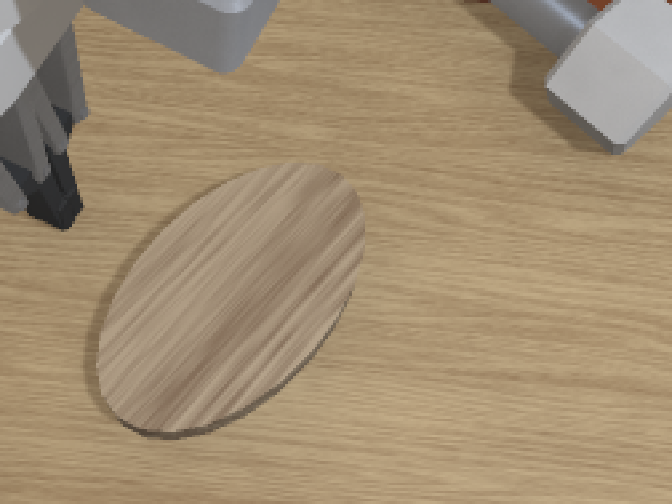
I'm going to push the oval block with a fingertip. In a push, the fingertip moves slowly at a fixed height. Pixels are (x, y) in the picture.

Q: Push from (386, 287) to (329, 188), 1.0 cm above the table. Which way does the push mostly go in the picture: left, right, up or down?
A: up

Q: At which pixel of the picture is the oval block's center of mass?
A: (235, 296)

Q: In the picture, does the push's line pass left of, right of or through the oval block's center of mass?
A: Right of it

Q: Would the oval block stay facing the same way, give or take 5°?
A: No
